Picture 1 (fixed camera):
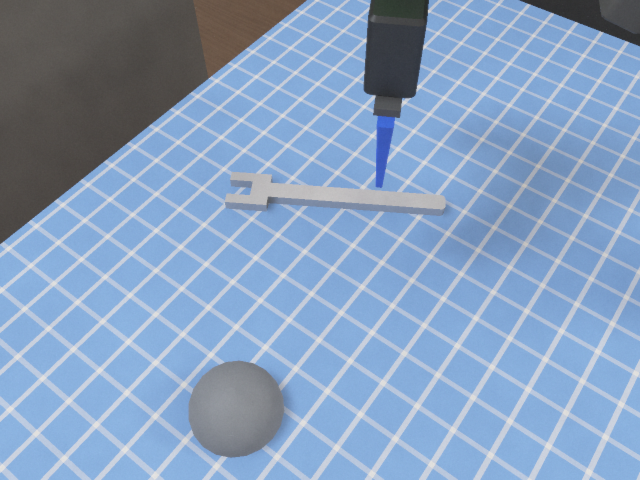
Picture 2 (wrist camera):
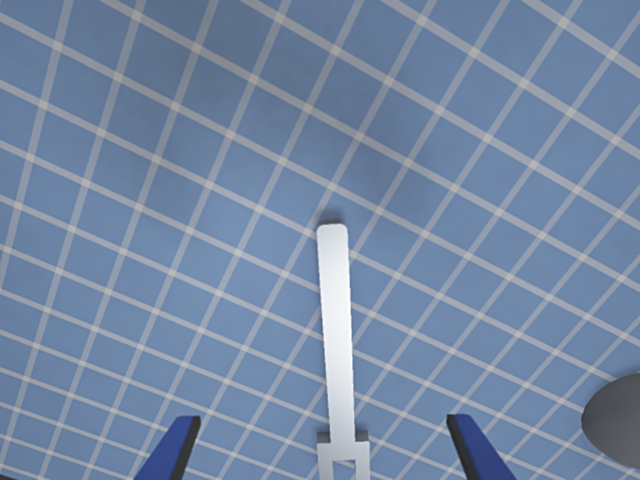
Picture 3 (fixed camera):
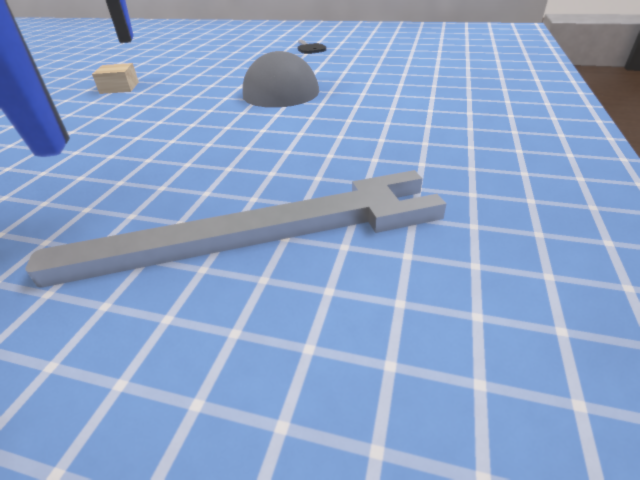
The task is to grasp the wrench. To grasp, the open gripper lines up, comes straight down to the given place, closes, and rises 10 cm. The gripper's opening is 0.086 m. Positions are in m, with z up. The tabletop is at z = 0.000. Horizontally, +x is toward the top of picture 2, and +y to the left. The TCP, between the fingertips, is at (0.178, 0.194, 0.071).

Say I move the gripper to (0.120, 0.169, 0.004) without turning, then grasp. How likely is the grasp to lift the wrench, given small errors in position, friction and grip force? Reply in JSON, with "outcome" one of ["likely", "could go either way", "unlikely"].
{"outcome": "likely"}

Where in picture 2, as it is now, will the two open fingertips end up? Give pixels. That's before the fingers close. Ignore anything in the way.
(290, 404) and (443, 403)

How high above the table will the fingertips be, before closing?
0.004 m
